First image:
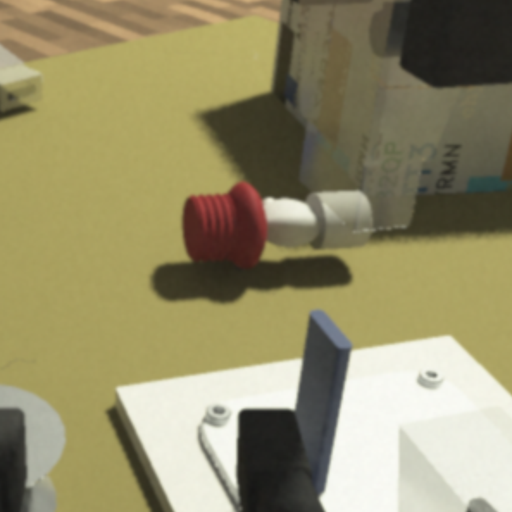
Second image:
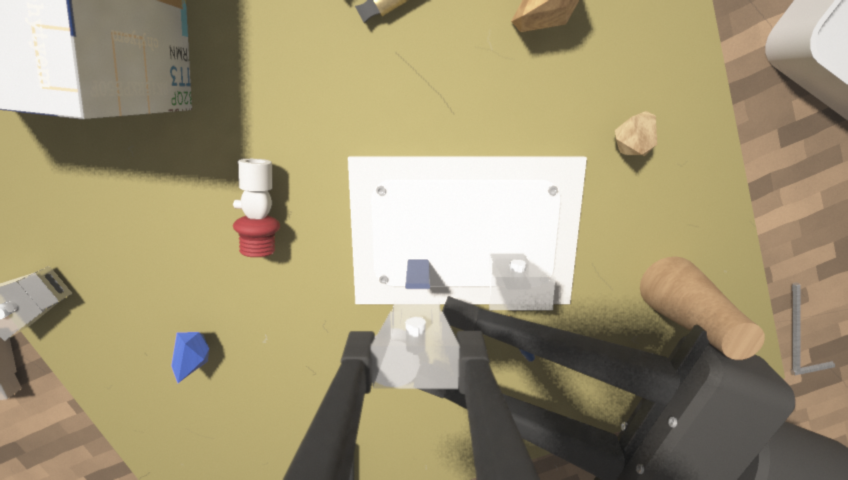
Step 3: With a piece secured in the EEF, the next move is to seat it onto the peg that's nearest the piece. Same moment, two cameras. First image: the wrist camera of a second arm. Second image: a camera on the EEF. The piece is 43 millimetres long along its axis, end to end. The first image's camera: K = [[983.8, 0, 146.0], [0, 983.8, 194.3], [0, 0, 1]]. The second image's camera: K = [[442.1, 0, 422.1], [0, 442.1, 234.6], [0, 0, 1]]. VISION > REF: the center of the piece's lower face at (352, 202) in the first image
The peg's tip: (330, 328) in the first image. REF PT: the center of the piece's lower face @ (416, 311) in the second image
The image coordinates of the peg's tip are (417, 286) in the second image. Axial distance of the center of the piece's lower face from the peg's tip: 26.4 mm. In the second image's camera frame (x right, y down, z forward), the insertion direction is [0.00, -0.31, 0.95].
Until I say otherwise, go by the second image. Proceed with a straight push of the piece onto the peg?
Yes. It's lined up and straight, so slide it straight on.
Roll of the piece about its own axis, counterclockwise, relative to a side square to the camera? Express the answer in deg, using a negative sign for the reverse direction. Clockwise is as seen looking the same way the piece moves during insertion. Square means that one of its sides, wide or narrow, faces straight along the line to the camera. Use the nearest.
2
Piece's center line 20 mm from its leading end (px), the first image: (370, 94)
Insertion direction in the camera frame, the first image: [-0.06, 0.89, 0.44]
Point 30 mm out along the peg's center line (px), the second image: (416, 314)
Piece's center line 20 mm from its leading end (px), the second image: (416, 334)
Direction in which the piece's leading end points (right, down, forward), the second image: [0.00, -0.31, 0.95]
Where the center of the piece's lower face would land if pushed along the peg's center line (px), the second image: (417, 286)
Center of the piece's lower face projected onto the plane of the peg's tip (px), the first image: (330, 328)
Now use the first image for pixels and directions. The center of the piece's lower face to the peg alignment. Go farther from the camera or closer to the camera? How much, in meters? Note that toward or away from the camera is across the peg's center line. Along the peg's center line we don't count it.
0.000 m
